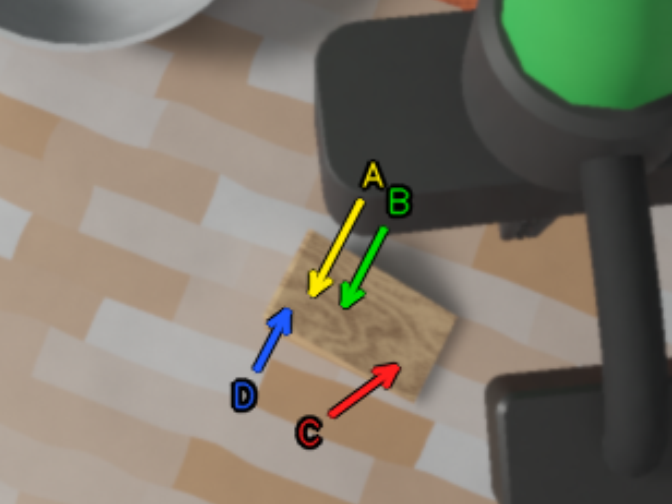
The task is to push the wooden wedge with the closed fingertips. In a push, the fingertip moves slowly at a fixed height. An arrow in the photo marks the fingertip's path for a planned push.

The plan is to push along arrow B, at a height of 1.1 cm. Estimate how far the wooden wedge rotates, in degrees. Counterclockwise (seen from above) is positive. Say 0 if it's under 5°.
0

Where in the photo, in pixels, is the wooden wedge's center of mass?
(341, 309)

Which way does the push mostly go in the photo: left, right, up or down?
down

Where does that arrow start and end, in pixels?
From (383, 229) to (345, 304)
